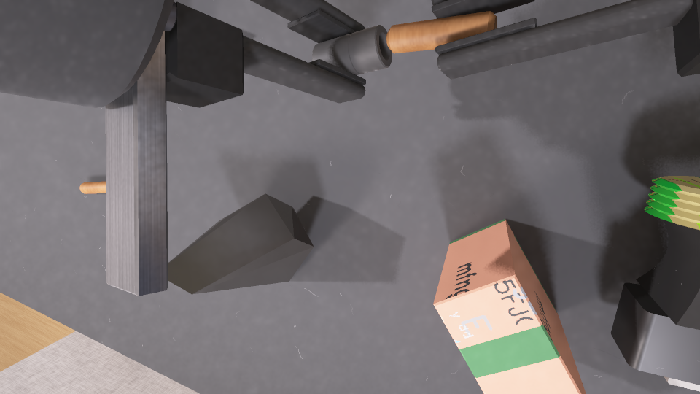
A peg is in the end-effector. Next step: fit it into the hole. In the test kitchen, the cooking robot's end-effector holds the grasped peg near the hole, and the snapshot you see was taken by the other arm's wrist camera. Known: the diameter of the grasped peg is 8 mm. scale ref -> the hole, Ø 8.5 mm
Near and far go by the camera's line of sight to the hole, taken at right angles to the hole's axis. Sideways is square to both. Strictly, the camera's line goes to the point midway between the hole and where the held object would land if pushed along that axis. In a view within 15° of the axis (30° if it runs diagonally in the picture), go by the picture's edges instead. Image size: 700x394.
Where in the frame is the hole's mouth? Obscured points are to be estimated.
(384, 46)
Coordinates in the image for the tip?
(389, 39)
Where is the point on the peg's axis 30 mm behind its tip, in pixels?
(494, 27)
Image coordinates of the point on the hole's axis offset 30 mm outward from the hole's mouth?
(484, 19)
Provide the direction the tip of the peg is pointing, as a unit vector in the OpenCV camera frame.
[-0.87, -0.10, 0.48]
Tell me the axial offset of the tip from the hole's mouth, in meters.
0.0031 m
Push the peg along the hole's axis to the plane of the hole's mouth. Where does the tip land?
(380, 42)
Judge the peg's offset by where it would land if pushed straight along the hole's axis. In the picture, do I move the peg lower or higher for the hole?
Move it lower in the picture.
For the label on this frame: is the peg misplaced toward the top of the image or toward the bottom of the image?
Top
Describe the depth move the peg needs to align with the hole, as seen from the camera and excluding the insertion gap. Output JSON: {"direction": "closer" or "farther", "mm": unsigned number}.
{"direction": "farther", "mm": 2.5}
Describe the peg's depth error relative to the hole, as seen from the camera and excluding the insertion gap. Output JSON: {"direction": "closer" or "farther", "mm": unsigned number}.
{"direction": "closer", "mm": 2.5}
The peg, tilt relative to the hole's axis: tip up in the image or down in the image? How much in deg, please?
up, 7 degrees
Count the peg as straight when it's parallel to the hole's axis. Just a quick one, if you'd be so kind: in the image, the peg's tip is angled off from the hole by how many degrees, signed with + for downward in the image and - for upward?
-7°
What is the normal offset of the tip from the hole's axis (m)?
0.0029 m
